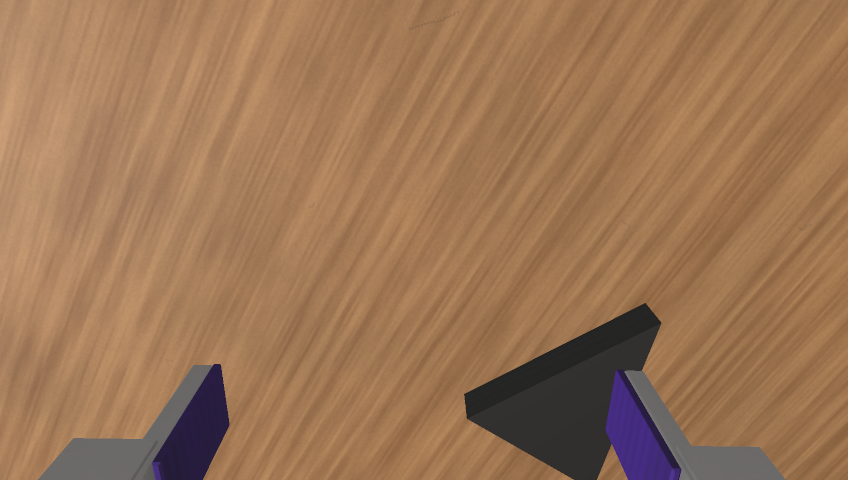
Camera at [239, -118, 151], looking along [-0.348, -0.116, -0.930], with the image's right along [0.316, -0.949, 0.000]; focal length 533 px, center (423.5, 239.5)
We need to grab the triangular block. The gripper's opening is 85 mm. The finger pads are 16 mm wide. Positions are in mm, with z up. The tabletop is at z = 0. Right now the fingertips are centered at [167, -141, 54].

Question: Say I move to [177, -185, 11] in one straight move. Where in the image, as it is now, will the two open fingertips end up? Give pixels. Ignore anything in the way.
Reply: [429, 315] and [714, 320]

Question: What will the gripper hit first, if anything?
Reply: Nothing

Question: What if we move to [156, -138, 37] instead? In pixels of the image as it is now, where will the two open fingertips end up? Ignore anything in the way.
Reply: [228, 383] and [558, 387]

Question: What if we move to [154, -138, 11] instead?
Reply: [258, 337] and [538, 341]
